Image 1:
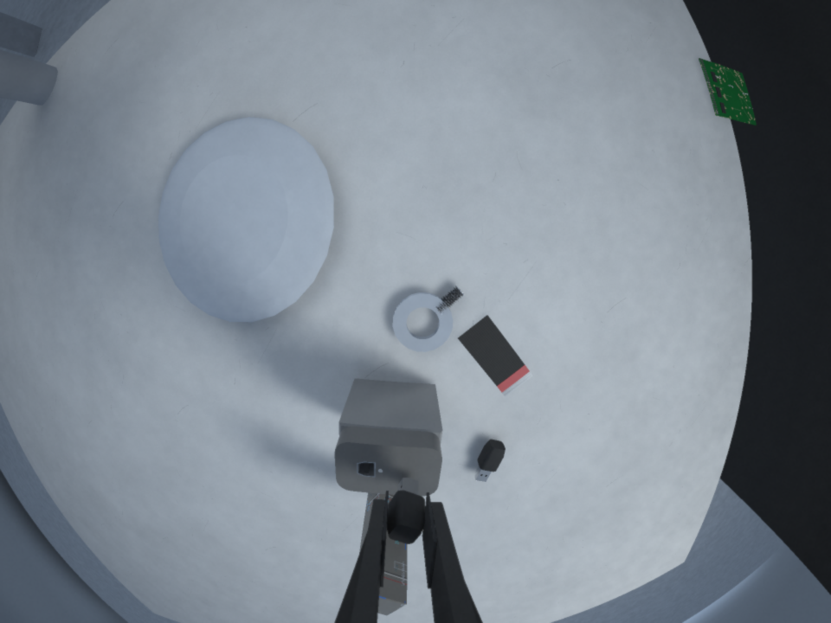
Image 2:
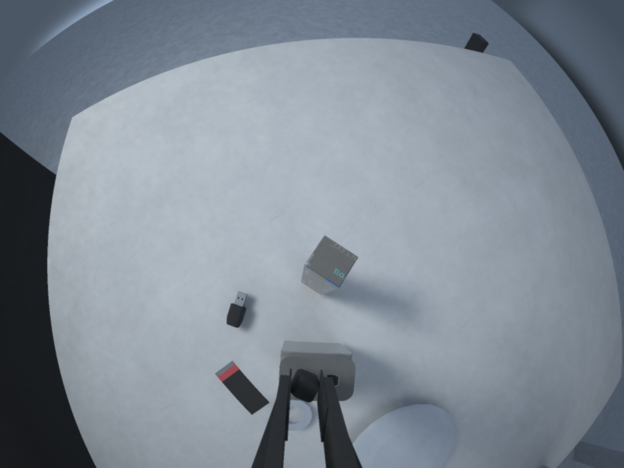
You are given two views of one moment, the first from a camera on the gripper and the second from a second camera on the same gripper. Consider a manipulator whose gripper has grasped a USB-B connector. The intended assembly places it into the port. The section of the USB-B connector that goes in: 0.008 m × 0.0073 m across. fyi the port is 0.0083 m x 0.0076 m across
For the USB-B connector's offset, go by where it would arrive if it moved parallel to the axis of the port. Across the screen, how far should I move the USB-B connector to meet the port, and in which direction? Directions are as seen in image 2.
16.9 mm to the right
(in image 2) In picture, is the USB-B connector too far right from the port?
No
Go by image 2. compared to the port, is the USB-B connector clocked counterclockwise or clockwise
clockwise
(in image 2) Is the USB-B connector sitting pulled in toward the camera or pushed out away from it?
Pulled in toward the camera, 10.1 mm.
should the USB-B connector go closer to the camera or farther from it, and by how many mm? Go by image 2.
farther from the camera, 10.1 mm
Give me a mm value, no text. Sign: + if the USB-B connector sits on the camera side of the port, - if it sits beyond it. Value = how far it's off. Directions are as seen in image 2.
10.1
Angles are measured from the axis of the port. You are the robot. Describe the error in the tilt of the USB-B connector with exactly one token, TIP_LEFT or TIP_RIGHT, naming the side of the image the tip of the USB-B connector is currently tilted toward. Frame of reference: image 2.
TIP_LEFT
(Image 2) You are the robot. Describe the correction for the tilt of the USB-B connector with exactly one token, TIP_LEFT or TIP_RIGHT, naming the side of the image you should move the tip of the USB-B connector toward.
TIP_RIGHT
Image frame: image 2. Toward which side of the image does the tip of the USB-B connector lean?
Left
